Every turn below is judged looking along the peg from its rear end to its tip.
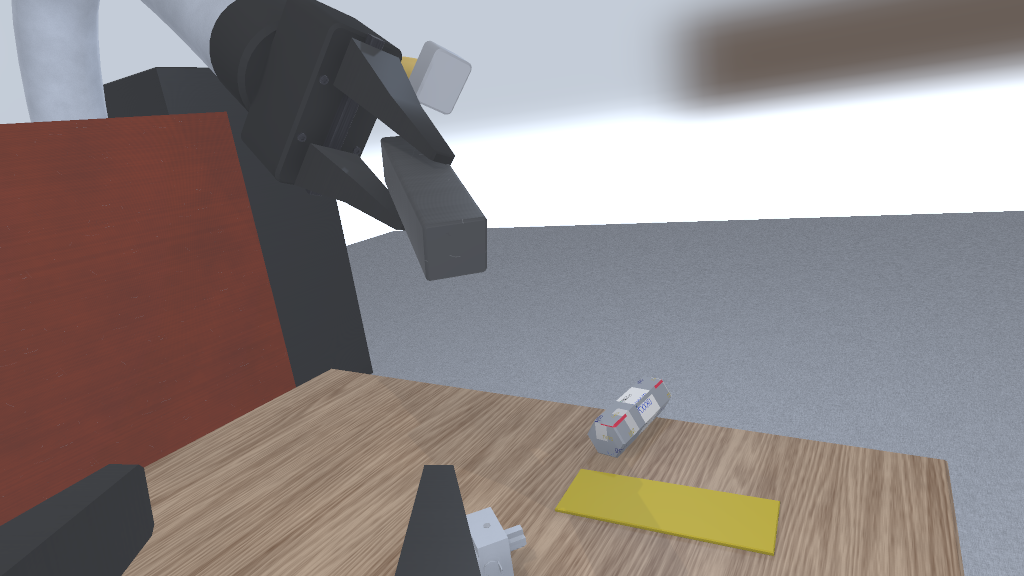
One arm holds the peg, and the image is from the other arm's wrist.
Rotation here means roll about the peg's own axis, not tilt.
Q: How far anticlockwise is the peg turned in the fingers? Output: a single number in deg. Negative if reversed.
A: -29
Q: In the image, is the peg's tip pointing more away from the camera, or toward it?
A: toward
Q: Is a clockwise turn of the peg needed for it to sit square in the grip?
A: no
